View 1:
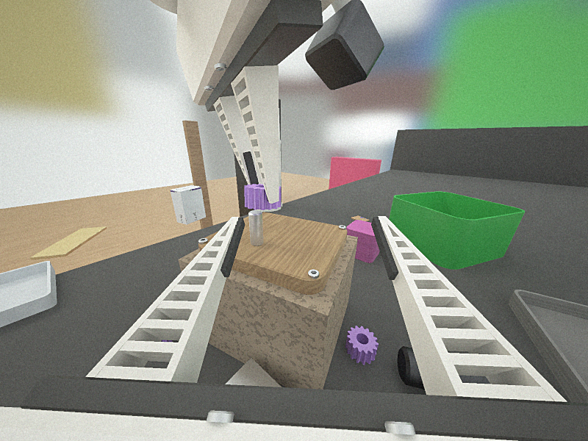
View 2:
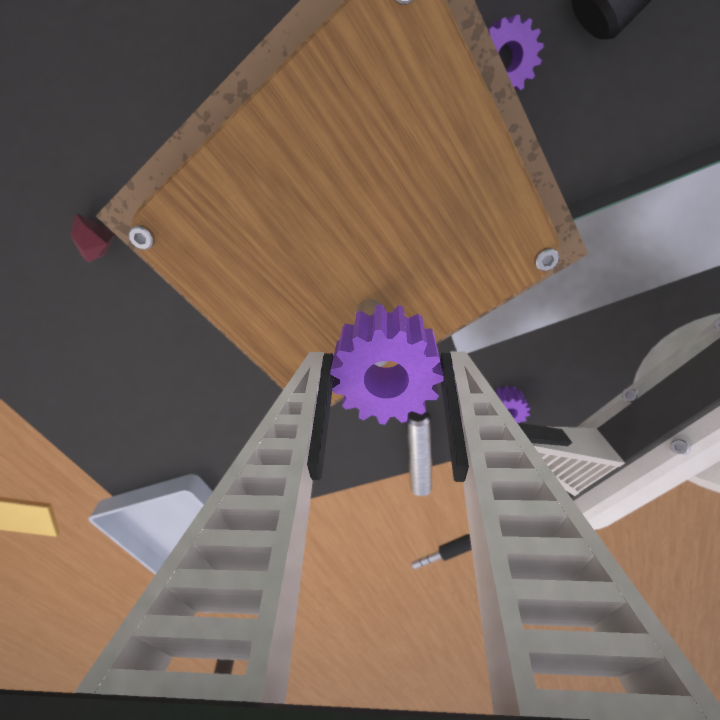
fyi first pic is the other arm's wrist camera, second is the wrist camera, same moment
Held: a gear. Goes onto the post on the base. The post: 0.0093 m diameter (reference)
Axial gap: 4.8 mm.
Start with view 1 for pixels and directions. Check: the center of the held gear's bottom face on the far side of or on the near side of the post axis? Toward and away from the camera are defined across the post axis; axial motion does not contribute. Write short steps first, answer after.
View 1: leading end at [263, 205], post at [255, 212]
View 2: leading end at [386, 350], post at [372, 355]
Let g be the gap along the axis, d the offset away from view 1's camera, and s the offset to the right in view 1
s ≈ 5.4 mm
In view 1 it looks 3.9 mm out along the axis: 0.94 g + 0.33 d - 0.01 s = 3.9
In view 2 it looks 3.4 mm across the axis (right is positive): -0.94 d + 0.35 s = 3.4
Solving: g = 4.8 mm, d = -1.6 mm
=> Near side
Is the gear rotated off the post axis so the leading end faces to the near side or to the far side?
Near side
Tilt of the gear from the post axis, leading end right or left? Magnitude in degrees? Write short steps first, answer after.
Leading end at [263, 205]
10 mm back along its center line: [262, 190]
If it were straight, that would be at [262, 190]
The difference has a component of 0.6 px right
At about 1.55 px/mm, that's 0.6 / 1.55 = 0.4 mm
Its back end leans asin(0.4 / 10) = 2° that way, so its leading end points left
=> 2° left
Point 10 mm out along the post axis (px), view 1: [254, 197]
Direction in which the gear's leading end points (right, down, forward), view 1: [-0.04, 0.95, 0.30]
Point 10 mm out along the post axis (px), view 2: [373, 379]
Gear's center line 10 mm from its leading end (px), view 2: [386, 372]
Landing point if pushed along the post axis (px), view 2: [385, 340]
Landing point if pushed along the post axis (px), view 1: [263, 212]
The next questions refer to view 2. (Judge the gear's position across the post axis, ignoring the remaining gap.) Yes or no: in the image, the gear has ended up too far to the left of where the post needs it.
No
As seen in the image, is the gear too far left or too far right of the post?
Too far right
